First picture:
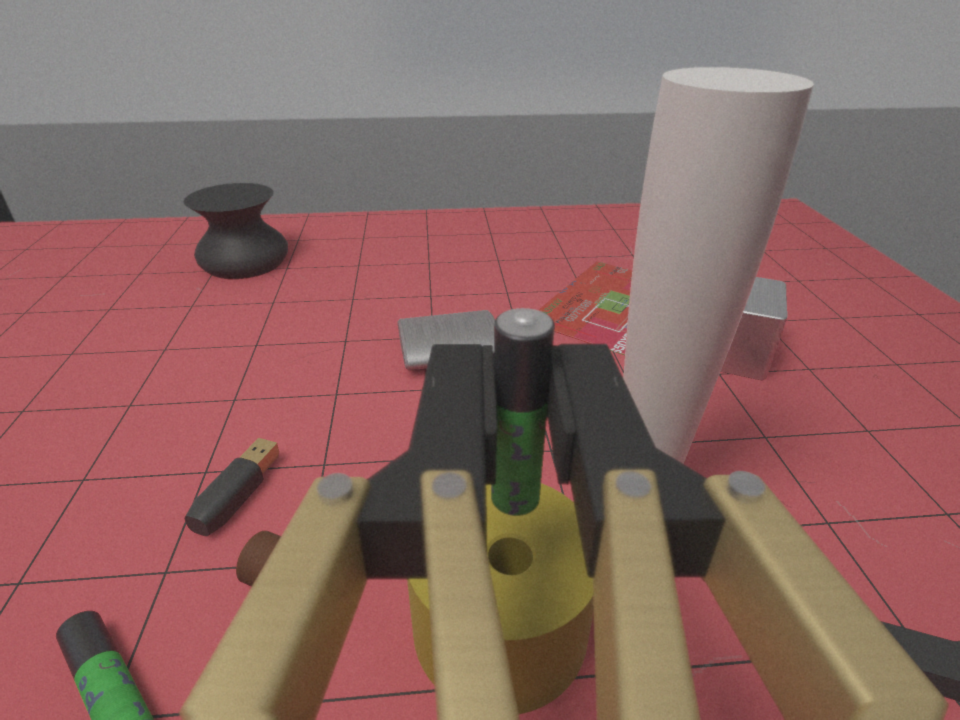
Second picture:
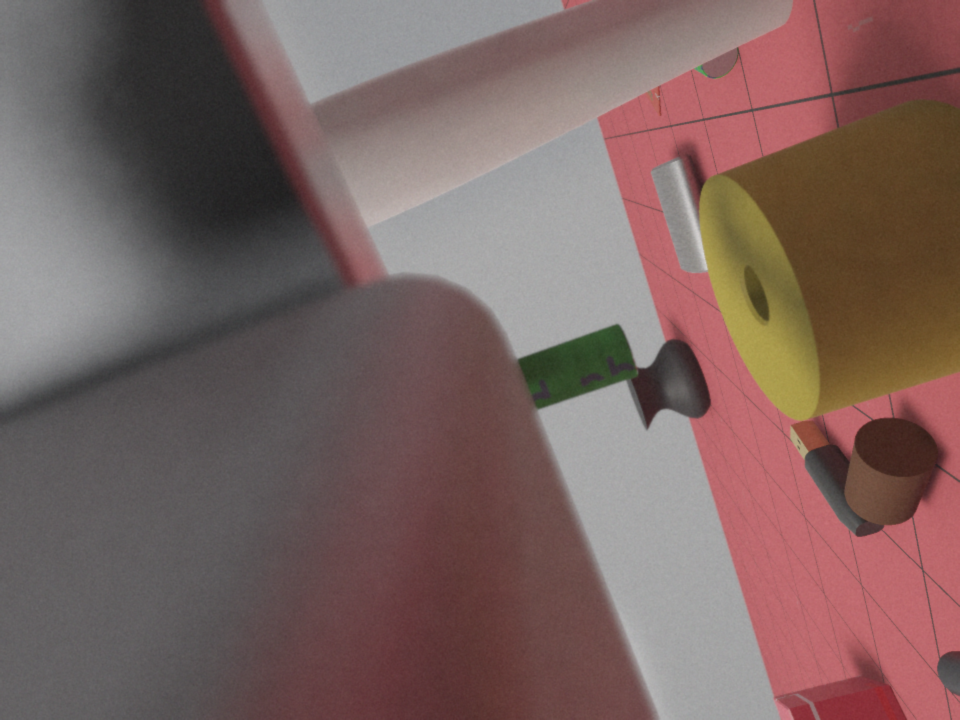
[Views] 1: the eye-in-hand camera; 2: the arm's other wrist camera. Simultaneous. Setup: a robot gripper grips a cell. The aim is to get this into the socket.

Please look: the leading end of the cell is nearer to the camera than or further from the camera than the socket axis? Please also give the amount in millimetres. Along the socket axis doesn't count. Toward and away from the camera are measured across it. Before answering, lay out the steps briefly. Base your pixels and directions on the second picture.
The second picture: tip at (628, 349), socket at (753, 294)
The first picture: tip at (515, 498), socket at (510, 553)
Let g be the gap along the axis, d the offset away from the second picture's camera, and s the offset downward in the second picture
s ≈ 2.1 mm
In the second picture it looks 22.8 mm out along the axis: 0.96 g + 0.28 d = 22.8
In the first picture it looks 0.4 mm across the axis (right is positive): -0.5 d - 0.86 s = 0.4
Solving: g = 25.0 mm, d = -4.4 mm
Answer: nearer, 4.4 mm
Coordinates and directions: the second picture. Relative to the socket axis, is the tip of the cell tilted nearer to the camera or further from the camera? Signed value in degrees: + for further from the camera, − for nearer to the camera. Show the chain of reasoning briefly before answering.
If it were straight, the cell would be seen about 85° from end-on
It's seen about 85° from end-on
Its rear end leans 85 - 85 = 0°
Answer: 0
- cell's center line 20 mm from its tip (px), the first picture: (519, 427)
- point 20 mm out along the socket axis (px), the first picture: (513, 497)
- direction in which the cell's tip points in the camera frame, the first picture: [0.00, 0.83, 0.56]
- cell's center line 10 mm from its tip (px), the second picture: (577, 367)
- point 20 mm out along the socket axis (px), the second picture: (648, 330)
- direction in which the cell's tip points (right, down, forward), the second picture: [0.93, -0.33, -0.15]
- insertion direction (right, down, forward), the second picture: [0.93, -0.33, -0.15]
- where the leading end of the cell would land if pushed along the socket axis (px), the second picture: (764, 302)
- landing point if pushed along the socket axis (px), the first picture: (511, 570)
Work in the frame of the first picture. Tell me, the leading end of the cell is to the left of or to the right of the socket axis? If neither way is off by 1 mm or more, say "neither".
neither
